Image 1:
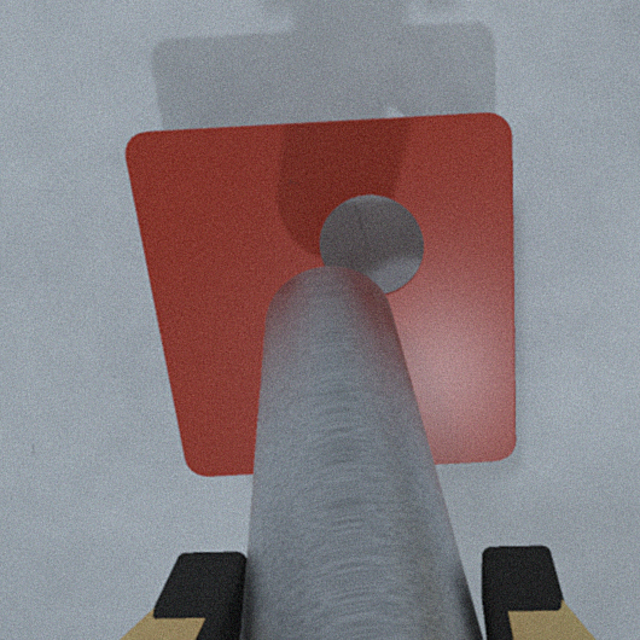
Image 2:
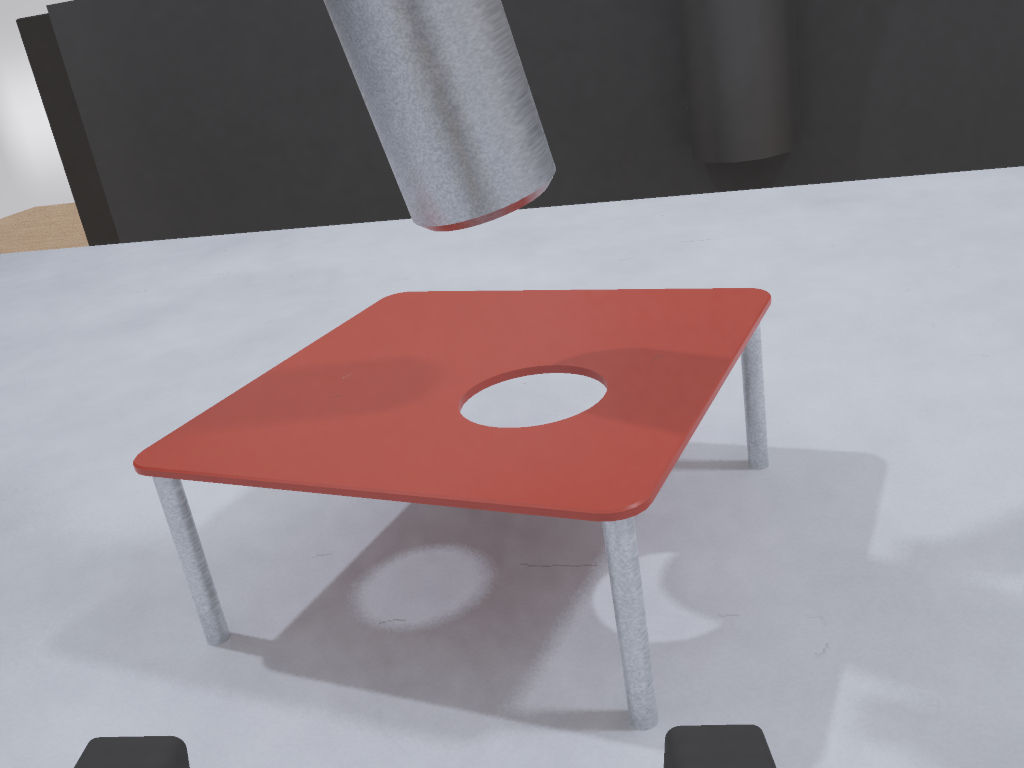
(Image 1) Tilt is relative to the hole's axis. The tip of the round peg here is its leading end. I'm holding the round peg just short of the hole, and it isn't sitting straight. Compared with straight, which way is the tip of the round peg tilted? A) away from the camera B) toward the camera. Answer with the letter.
B
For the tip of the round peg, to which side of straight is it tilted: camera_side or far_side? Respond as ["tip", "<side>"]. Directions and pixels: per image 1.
["tip", "camera_side"]
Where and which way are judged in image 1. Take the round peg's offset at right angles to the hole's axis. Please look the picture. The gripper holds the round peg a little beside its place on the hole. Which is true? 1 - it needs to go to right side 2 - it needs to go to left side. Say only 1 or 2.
1
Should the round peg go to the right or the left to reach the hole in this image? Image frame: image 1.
The right
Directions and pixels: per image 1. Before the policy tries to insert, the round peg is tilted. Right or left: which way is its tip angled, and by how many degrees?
Left, 11 degrees
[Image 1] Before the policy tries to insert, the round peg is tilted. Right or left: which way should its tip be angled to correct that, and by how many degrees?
Right, 11 degrees
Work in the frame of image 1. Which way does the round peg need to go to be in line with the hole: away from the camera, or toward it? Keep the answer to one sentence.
It needs to go toward the camera.
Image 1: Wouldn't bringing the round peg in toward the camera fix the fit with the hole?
Yes
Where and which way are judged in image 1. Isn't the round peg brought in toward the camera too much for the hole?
No
